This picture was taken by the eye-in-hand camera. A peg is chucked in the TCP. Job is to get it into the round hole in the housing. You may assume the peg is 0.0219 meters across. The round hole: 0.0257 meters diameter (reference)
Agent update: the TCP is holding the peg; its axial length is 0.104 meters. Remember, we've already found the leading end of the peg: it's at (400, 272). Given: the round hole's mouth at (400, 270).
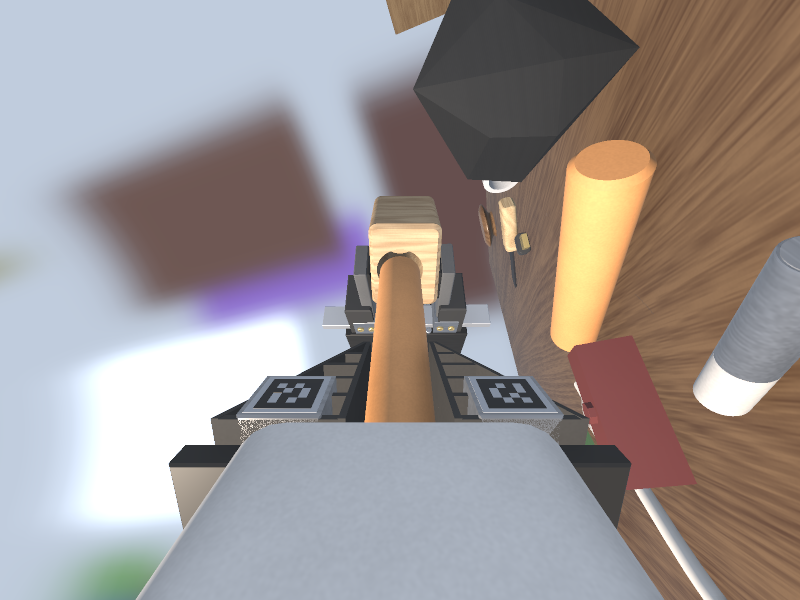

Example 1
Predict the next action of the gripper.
It's lined up and straight, so guide it straight in.
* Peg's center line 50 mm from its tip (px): (400, 331)
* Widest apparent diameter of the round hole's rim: 46 px
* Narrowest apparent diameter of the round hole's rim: 40 px
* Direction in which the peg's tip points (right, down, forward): [0.00, -0.57, 0.82]
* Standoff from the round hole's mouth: 2.2 mm
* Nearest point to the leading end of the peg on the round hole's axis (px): (400, 272)
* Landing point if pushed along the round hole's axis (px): (400, 270)
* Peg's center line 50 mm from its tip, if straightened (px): (400, 331)
